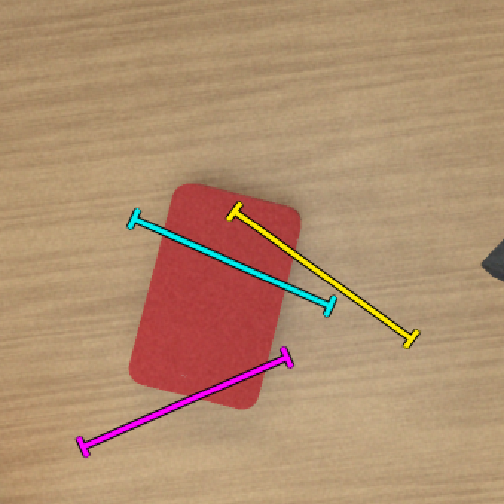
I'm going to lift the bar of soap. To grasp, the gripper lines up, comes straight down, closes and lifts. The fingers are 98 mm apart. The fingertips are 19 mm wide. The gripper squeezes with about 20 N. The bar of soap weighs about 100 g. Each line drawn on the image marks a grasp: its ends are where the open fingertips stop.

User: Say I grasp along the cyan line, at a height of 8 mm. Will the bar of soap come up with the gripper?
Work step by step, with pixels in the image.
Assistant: Open fingertips: [133, 218] and [330, 306]
Way in: clear.
The fingers overlap it by 18 mm from their tips.
Width at the pads: 60 mm
Once gripped, the pads press on it about 10° from head-on.
Weight: about 100 g
Center of mass: [218, 291], 13 mm horizontally from the middle of where it's gripped
The pads can hold that.
Answer: Yes
